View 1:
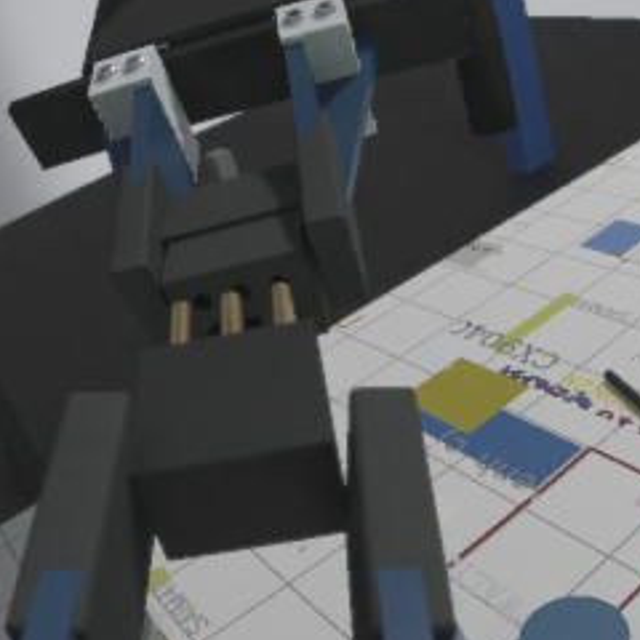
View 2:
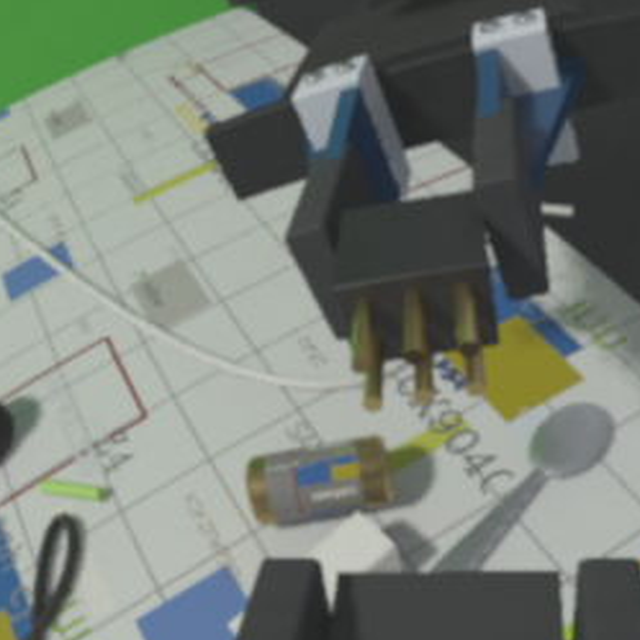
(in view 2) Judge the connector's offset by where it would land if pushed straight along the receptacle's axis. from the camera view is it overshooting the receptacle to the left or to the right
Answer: to the left

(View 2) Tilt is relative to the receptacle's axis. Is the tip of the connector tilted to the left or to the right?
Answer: The tip is tilted to the right.

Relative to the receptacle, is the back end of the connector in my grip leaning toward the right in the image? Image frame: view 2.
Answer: No

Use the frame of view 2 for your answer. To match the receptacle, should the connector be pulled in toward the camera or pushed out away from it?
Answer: Pushed out

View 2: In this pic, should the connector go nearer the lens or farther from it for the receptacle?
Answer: Farther
